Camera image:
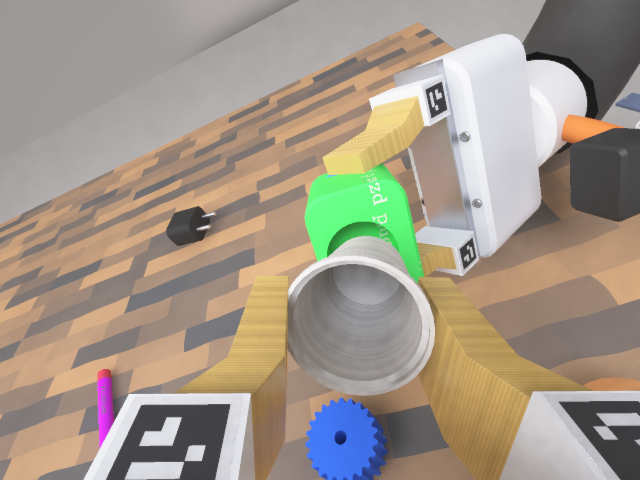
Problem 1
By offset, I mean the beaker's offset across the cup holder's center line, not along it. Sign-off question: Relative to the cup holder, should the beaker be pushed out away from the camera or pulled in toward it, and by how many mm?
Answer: Out away from the camera, 0.9 mm
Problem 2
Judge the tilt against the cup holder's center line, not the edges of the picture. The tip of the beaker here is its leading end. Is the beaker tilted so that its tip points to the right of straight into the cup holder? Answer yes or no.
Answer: yes
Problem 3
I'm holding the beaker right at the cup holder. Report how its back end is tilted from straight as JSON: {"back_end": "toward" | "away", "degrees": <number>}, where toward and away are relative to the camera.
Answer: {"back_end": "toward", "degrees": 8}
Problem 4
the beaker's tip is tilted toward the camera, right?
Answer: no
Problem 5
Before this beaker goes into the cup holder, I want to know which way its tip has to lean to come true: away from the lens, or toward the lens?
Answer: Toward the lens
